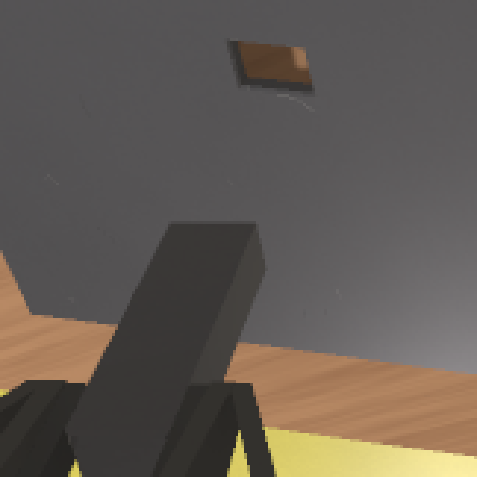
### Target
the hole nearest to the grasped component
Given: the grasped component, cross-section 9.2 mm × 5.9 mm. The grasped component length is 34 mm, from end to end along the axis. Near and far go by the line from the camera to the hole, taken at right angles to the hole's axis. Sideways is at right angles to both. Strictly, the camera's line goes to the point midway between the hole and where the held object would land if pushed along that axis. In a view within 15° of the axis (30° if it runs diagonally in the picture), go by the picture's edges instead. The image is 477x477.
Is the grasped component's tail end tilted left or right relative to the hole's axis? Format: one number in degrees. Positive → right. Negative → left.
4

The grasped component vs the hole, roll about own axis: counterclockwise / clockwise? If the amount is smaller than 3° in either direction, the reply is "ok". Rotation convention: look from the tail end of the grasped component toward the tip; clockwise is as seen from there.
ok

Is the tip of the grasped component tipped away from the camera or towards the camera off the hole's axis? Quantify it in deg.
12° away

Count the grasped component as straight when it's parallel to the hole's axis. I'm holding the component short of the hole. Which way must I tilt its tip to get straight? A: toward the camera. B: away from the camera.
A
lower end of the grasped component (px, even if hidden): x=220, y=243
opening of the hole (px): x=271, y=68
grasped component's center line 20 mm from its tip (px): x=169, y=357
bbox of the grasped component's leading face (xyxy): [176, 223, 262, 264]
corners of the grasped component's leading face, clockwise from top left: x=176, y=223, x=254, y=224, x=262, y=264, x=186, y=263
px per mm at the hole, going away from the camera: 6.0
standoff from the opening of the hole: 32 mm
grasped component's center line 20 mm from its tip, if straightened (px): x=140, y=375
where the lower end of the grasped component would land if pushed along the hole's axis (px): x=321, y=76
